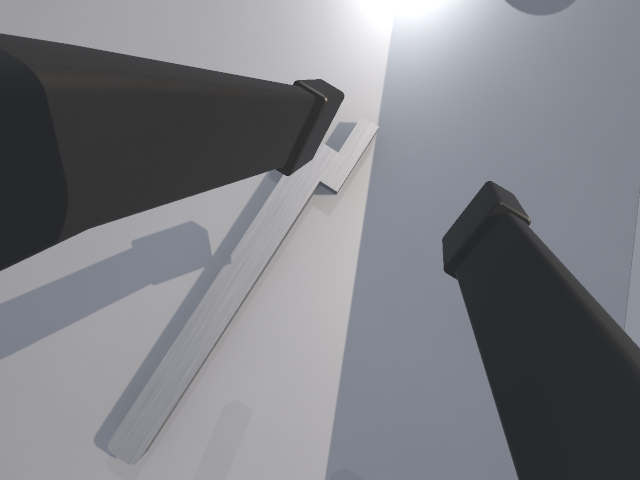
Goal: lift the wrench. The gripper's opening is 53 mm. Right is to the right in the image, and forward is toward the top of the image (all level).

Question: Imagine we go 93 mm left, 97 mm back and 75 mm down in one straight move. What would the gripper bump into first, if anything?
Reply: Nothing
